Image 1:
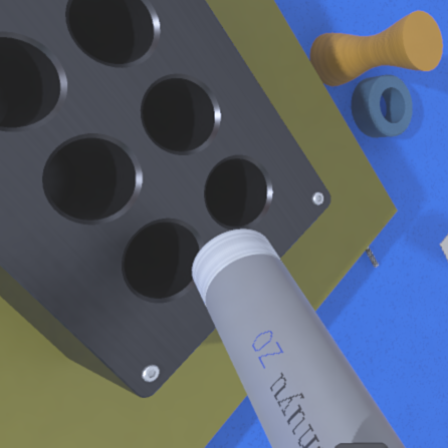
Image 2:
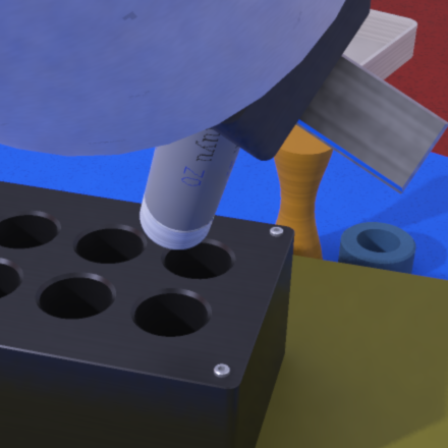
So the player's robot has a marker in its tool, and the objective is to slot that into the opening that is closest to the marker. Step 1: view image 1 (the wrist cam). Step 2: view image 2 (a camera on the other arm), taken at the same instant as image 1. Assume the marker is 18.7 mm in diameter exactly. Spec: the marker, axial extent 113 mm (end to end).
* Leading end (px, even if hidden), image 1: [231, 259]
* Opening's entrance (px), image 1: [165, 260]
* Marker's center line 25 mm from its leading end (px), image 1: [270, 328]
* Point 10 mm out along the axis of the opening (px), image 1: [184, 263]
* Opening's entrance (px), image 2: [171, 311]
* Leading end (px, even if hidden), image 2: [174, 219]
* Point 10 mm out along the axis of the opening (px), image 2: [171, 282]
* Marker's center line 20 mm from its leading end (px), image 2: [187, 180]
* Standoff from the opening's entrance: 27.8 mm
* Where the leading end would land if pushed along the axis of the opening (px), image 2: [175, 304]
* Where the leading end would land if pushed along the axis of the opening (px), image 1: [176, 251]
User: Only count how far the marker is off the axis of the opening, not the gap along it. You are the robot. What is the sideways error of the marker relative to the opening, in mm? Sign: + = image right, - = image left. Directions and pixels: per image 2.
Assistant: +1.1 mm
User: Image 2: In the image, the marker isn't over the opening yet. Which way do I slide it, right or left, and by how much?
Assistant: Left, 1.1 mm
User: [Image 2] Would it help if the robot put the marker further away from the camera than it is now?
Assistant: No
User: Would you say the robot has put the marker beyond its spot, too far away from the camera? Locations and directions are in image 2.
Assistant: Yes
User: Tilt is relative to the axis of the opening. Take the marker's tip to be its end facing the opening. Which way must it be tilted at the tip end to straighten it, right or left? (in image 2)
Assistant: right
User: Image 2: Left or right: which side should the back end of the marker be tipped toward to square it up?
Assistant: Left
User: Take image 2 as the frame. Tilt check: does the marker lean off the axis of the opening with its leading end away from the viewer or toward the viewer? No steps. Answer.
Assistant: Away
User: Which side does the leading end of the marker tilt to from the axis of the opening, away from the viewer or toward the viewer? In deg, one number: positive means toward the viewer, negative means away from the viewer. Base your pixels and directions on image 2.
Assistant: -29
